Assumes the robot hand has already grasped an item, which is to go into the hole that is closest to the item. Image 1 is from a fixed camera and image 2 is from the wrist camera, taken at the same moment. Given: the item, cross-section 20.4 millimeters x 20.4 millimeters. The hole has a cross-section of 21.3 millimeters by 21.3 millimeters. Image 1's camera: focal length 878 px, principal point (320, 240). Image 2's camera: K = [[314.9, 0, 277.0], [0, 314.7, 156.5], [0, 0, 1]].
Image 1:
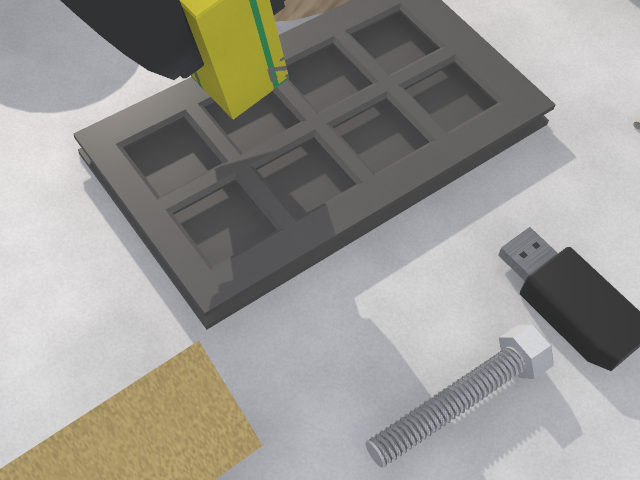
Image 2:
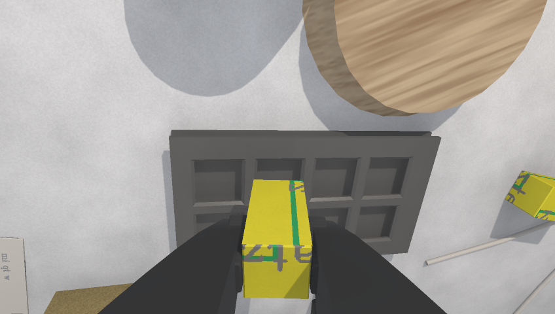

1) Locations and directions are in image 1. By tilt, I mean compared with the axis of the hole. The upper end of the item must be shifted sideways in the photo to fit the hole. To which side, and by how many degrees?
Right, 10.4°
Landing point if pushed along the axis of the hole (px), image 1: (241, 117)
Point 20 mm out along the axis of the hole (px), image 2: (288, 204)
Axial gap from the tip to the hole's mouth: 17.1 mm
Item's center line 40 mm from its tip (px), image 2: (276, 266)
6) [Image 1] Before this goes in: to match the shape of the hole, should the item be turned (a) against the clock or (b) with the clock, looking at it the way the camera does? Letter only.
b
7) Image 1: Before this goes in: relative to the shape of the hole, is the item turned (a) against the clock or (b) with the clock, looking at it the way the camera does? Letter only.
a
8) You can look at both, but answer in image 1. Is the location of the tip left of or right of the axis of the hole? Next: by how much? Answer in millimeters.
Left, 3.2 mm
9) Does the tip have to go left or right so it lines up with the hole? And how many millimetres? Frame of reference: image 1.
Right, 3.2 mm
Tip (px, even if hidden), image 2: (277, 200)
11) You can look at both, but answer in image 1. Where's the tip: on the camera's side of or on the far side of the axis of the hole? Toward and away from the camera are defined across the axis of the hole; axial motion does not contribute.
Camera's side
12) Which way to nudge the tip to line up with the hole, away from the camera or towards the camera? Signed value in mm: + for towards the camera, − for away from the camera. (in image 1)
-2.1
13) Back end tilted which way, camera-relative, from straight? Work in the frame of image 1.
Toward the camera.
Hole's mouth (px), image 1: (252, 112)
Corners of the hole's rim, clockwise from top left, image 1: (203, 104), (261, 75), (300, 119), (242, 150)
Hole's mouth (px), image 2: (279, 181)
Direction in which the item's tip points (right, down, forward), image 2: [0.01, -0.38, 0.93]
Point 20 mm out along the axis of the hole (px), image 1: (251, 66)
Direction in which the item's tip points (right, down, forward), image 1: [0.12, 0.44, 0.89]
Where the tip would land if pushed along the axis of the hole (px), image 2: (271, 181)
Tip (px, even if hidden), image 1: (240, 78)
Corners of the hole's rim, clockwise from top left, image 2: (257, 161), (302, 160), (298, 199), (255, 201)
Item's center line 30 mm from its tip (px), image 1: (217, 8)
